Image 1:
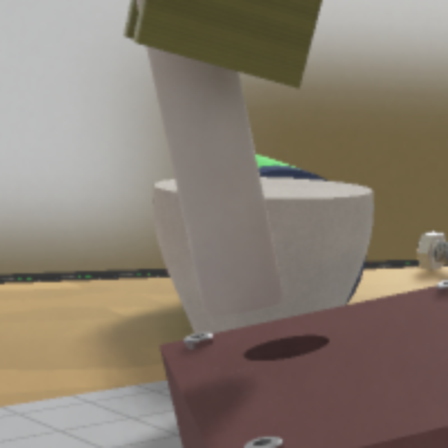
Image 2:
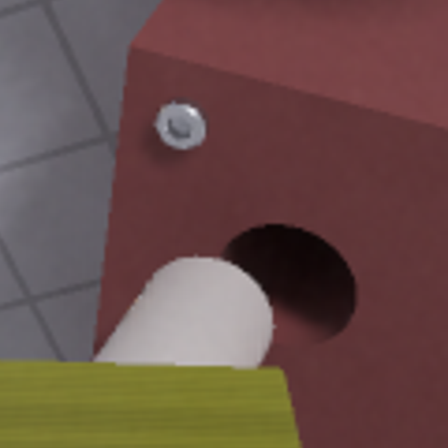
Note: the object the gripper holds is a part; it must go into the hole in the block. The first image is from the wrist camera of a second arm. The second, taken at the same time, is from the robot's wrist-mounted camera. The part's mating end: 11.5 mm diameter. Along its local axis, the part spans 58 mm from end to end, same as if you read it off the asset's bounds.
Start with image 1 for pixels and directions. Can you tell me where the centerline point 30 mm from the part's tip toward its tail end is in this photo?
(199, 91)

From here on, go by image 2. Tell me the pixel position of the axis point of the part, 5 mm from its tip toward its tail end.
(192, 341)

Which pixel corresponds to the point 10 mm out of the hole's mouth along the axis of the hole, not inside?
(250, 353)

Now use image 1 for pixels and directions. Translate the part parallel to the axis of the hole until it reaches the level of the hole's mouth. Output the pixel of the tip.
(254, 354)

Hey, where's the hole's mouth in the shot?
(286, 347)

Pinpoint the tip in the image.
(244, 308)

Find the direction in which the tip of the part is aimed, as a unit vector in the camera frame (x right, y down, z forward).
[0.17, 0.96, 0.23]

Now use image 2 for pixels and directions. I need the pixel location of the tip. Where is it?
(210, 312)

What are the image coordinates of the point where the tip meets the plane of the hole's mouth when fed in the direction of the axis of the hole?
(234, 269)

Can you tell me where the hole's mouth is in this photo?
(285, 286)

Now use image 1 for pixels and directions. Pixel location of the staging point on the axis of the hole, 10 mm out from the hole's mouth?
(272, 279)

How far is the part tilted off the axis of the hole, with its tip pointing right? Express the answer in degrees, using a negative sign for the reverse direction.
0

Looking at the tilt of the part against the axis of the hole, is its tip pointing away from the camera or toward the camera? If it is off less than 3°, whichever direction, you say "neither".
toward

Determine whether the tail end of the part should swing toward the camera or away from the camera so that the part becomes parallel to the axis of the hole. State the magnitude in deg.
toward, 6°

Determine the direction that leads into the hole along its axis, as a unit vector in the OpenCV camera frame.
[0.15, 0.93, 0.33]

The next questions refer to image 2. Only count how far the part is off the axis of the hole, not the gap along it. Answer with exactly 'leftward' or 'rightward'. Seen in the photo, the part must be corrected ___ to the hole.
rightward

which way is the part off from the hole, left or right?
left
